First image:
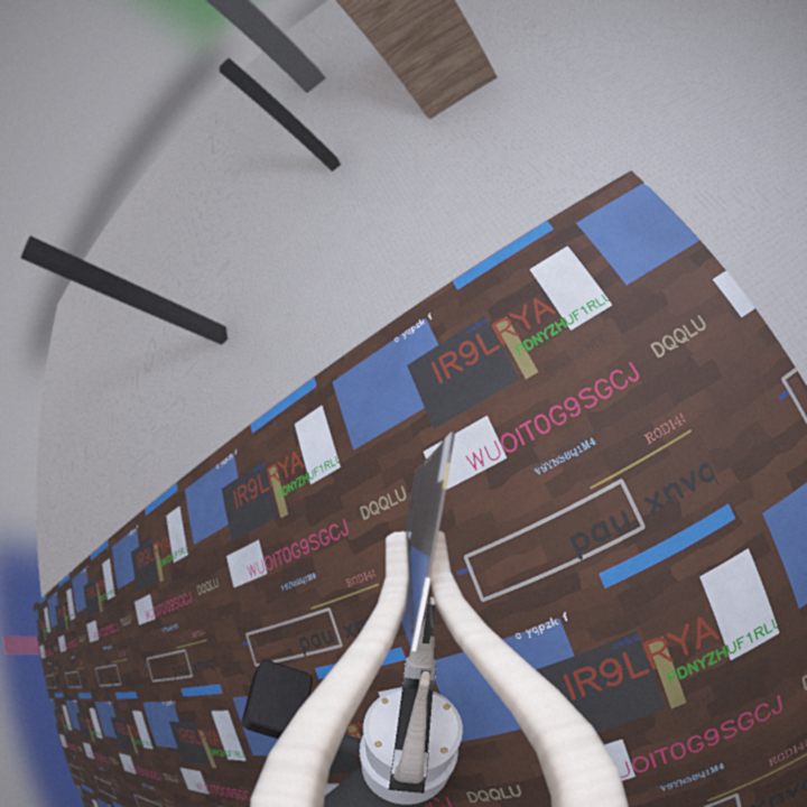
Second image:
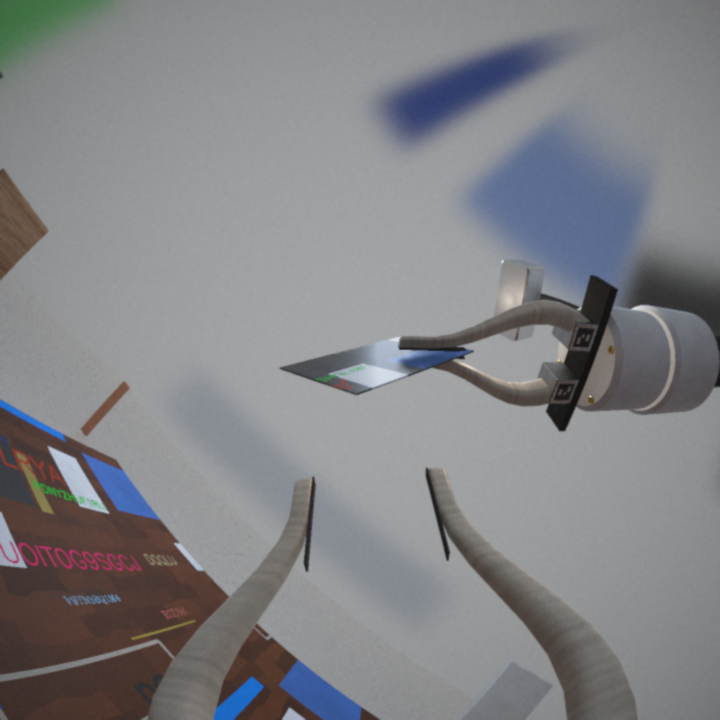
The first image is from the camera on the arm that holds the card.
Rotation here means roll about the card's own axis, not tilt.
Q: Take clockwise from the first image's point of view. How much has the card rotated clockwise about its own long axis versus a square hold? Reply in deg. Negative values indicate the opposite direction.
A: 15
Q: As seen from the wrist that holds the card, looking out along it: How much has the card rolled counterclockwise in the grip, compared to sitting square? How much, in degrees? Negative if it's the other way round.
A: -15
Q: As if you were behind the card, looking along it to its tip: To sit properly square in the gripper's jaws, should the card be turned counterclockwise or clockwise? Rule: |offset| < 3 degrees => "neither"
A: counterclockwise
